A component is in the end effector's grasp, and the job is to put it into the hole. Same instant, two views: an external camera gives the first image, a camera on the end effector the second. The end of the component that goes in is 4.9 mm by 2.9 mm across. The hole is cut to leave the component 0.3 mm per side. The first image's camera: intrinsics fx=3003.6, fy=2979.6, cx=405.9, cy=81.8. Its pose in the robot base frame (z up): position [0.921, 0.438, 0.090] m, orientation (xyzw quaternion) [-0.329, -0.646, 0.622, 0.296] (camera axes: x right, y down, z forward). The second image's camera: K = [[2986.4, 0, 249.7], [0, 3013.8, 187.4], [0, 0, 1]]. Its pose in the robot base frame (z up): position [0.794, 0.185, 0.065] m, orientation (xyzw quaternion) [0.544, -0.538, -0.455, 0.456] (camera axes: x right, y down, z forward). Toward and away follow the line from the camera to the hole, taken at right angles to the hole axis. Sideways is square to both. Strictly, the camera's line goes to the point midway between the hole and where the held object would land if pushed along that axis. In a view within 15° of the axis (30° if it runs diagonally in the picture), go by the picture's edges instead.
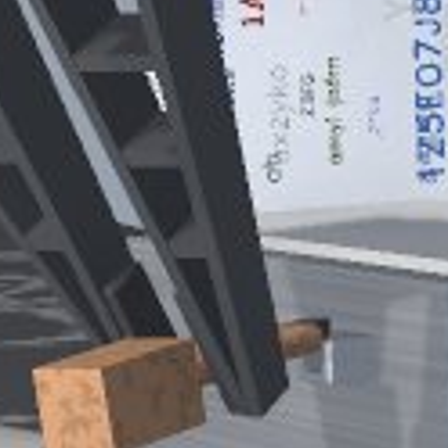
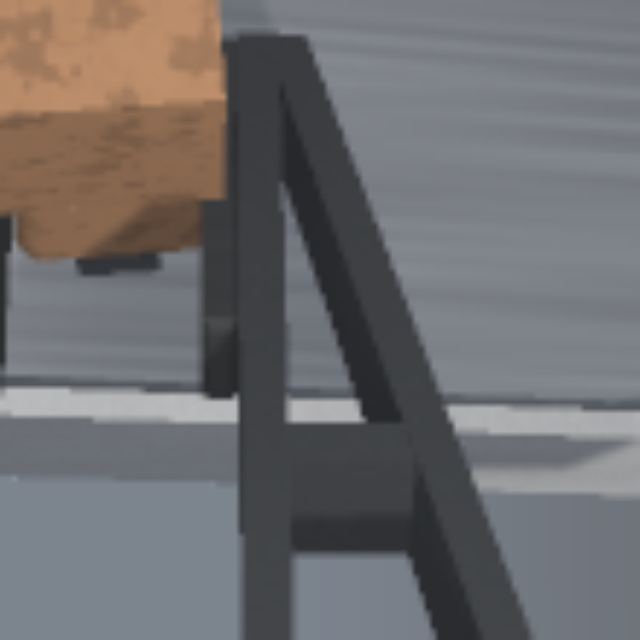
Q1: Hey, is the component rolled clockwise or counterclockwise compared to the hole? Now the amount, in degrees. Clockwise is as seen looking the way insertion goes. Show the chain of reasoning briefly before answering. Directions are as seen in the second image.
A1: Across its leading end, its midline runs from (77, 253) to (159, 247)
Matched to the hole, that would run from (77, 251) to (159, 250)
So it's rolled about 4° counterclockwise
So: 4° counterclockwise
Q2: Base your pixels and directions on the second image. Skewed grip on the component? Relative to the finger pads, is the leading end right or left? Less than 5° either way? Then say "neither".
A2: neither
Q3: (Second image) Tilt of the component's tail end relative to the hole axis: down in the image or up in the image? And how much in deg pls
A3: 14° up
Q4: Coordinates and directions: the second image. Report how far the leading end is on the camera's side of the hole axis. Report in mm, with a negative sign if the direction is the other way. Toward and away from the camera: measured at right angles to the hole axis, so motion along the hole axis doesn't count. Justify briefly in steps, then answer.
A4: The second image: leading end at (118, 250), hole at (161, 178)
The first image: leading end at (318, 328), hole at (312, 360)
Let g be the gap along the axis, d the offset away from the second image's camera, and s the offset downward in the second image
s ≈ 2.6 mm
In the second image it looks -4.2 mm out along the axis: 0.34 g + 0.94 d - 0.02 s = -4.2
In the first image it looks -1.2 mm out along the axis: 0.85 g + 0.49 d + 0.17 s = -1.2
Solving: g = 0.8 mm, d = -4.7 mm
So: 4.7
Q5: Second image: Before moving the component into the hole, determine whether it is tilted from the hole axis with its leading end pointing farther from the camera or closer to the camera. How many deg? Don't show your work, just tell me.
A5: 14° farther
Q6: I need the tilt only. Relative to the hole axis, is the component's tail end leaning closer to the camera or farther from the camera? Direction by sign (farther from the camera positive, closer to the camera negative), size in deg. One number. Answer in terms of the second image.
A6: -14
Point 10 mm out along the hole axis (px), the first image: (247, 368)
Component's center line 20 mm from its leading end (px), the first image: (217, 362)
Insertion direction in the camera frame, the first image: [0.83, -0.05, 0.55]
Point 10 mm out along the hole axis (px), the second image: (214, 149)
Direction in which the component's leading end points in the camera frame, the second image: [-0.01, 0.27, 0.96]
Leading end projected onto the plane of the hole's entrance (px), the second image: (115, 252)
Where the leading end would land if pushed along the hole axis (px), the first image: (323, 327)
